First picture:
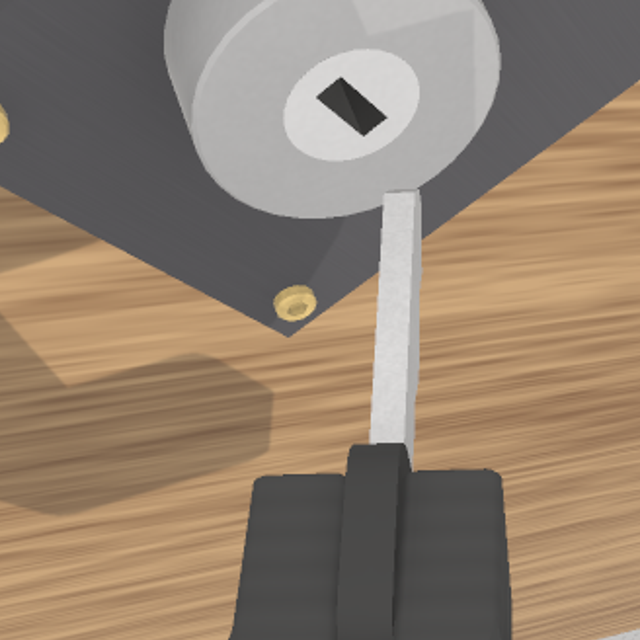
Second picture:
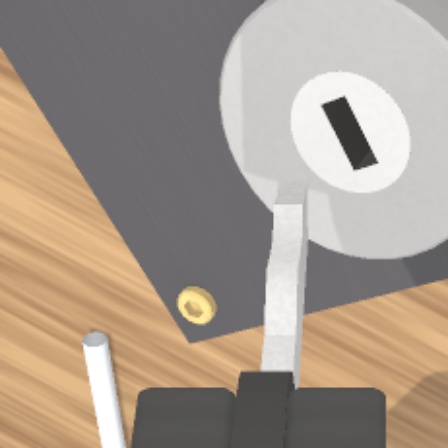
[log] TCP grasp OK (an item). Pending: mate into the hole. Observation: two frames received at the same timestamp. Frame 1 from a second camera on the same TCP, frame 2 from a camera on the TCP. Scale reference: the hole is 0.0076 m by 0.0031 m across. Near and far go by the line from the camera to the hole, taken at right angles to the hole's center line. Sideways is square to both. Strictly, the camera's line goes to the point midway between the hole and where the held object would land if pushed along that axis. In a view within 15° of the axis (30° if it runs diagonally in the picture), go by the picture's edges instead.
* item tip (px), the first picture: (405, 198)
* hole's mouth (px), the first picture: (352, 107)
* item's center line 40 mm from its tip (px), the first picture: (387, 593)
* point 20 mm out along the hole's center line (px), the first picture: (423, 274)
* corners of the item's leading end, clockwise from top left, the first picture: (389, 189), (419, 188), (421, 206), (392, 207)
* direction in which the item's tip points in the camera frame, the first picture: [0.00, -0.88, 0.47]
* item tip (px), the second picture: (293, 190)
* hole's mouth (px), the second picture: (349, 134)
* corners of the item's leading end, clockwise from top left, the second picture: (278, 180), (306, 180), (307, 199), (280, 199)
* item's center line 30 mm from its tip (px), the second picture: (275, 421)
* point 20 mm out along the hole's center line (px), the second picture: (270, 234)
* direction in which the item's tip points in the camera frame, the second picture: [0.00, -0.78, 0.62]
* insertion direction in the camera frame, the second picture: [0.35, -0.66, 0.67]
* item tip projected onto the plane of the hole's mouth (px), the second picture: (339, 133)
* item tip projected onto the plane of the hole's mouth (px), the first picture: (364, 102)

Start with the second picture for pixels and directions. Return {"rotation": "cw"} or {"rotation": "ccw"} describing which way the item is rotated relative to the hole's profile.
{"rotation": "cw"}

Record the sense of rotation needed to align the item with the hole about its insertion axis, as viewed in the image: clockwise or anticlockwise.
anticlockwise

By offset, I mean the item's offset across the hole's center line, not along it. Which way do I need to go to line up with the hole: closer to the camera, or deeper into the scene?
Closer to the camera.

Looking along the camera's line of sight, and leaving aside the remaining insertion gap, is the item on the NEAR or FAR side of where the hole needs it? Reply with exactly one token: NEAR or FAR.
FAR

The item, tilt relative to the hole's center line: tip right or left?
left

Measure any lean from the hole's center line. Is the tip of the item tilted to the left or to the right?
The tip is tilted to the left.

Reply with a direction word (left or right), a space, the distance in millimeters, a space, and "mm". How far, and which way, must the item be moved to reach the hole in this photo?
right 0.9 mm

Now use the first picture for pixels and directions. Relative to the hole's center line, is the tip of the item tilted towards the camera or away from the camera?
away

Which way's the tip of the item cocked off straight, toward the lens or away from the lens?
Away
